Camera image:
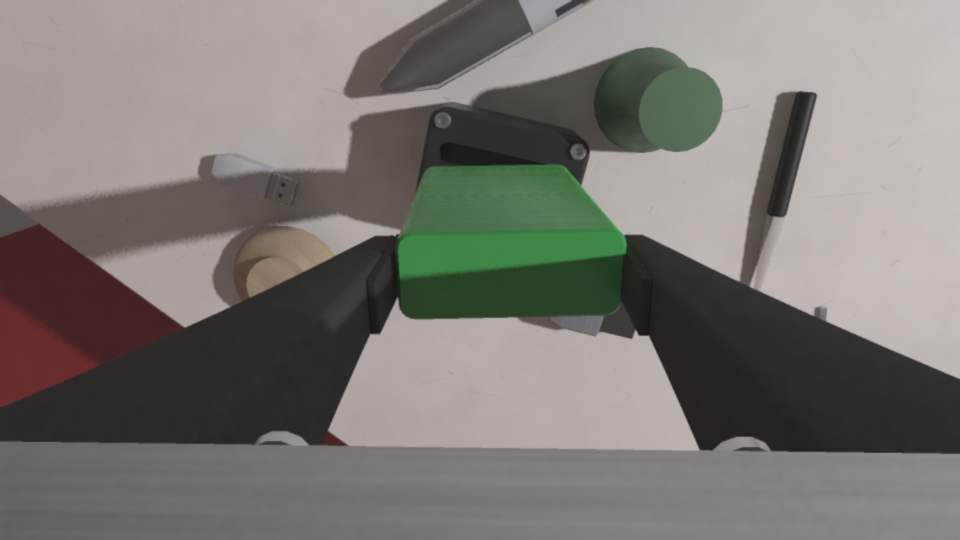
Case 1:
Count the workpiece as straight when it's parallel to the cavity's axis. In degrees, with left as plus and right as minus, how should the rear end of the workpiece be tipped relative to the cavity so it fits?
+3°
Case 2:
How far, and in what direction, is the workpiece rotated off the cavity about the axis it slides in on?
13 degrees counterclockwise
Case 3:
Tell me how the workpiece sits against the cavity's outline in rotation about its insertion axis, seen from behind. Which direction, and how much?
Counterclockwise, 13 degrees
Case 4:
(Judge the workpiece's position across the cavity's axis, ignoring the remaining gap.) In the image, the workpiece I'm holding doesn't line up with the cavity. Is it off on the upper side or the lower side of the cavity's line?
upper
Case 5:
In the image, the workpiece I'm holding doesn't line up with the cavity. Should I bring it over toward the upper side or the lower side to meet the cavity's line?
lower
